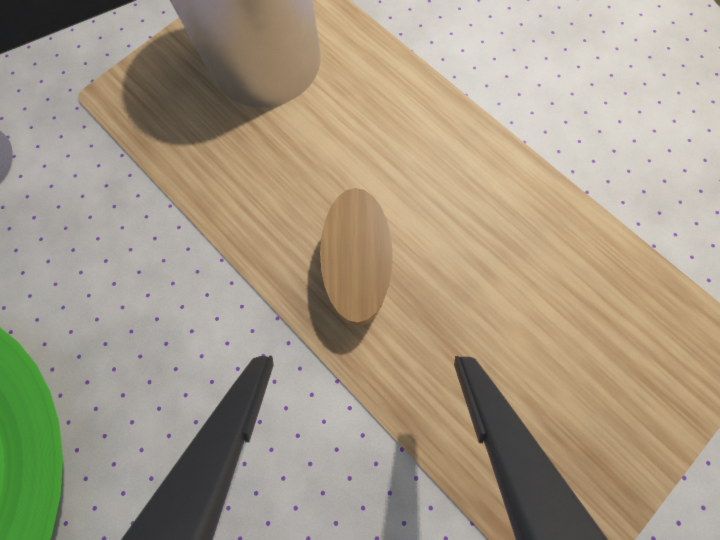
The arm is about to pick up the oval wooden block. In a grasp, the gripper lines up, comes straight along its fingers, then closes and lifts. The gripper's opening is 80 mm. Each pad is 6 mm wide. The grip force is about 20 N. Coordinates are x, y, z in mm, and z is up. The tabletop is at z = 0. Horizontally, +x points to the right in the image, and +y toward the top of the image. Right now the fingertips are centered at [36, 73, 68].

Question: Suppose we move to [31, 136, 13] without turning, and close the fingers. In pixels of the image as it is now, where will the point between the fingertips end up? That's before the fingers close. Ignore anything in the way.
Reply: [356, 254]

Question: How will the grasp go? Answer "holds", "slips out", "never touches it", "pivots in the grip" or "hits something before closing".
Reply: holds

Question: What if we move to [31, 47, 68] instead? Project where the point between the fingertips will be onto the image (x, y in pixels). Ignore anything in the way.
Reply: [352, 423]

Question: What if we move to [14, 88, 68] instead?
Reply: [315, 324]

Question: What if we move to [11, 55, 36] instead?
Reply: [314, 394]

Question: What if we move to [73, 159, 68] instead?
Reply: [437, 179]

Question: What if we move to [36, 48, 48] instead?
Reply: [362, 413]

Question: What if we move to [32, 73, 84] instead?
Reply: [353, 361]

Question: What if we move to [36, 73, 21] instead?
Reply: [363, 358]

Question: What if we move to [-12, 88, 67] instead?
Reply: [258, 326]
